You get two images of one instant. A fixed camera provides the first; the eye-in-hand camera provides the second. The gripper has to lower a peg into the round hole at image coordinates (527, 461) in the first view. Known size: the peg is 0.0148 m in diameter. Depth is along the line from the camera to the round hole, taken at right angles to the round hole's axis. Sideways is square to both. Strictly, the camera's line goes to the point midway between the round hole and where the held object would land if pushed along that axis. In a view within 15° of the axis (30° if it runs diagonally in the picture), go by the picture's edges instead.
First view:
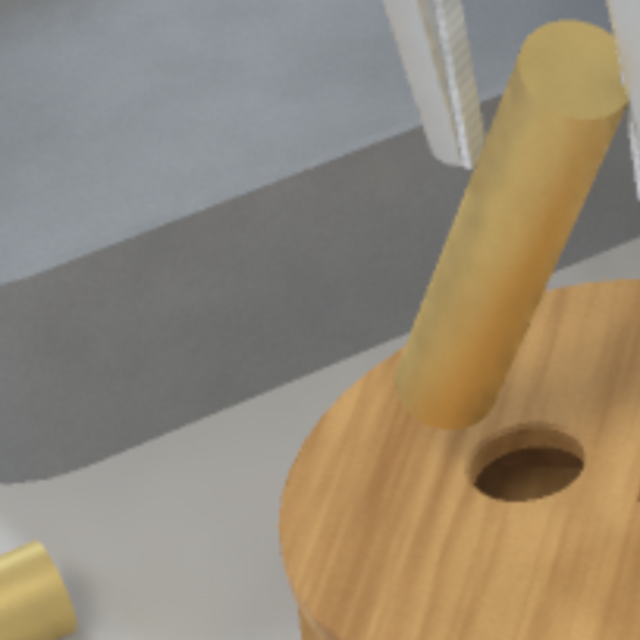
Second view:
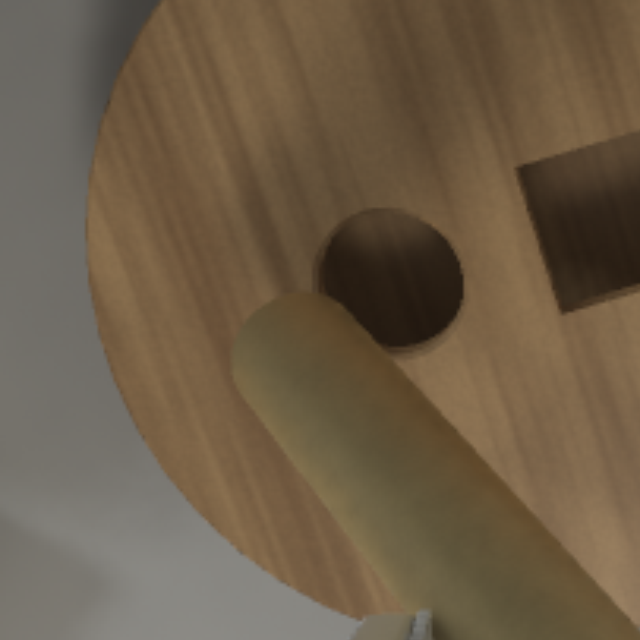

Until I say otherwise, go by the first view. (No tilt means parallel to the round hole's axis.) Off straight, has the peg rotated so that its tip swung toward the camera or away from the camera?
Away from the camera
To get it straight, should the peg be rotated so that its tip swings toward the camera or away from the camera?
Toward the camera
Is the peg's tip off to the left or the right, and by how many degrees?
The left, 17°
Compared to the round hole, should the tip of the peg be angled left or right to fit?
Right.
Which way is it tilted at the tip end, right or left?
left
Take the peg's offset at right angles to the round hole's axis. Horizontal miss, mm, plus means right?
-9.3 mm
